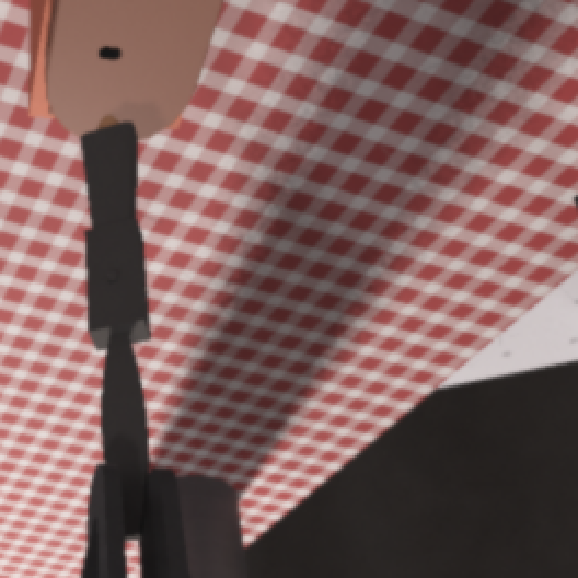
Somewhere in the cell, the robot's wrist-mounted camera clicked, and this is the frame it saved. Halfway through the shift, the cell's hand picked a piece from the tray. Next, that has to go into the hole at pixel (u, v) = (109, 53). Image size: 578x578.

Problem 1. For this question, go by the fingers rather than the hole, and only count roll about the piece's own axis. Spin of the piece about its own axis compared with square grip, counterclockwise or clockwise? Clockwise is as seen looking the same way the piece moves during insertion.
counterclockwise

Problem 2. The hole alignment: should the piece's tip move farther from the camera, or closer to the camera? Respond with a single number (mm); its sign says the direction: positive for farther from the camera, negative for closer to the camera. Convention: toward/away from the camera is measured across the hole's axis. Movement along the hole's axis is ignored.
-4

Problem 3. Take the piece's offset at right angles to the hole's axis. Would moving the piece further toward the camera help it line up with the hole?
Yes

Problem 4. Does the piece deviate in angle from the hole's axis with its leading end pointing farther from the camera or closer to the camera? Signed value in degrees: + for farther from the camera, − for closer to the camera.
-2.5

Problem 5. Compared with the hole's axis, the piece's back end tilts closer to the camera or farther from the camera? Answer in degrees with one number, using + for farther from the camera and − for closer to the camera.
2.5

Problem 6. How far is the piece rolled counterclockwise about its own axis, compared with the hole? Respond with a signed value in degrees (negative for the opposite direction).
25.7

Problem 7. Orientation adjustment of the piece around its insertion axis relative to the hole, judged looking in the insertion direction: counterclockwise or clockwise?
clockwise

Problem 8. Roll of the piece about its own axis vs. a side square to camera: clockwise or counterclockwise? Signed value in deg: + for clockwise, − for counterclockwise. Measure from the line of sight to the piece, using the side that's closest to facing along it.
-11.6
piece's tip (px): (108, 117)
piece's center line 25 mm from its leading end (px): (114, 229)
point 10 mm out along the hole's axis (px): (112, 91)
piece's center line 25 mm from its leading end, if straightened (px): (113, 224)
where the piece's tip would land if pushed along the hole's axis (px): (105, 73)
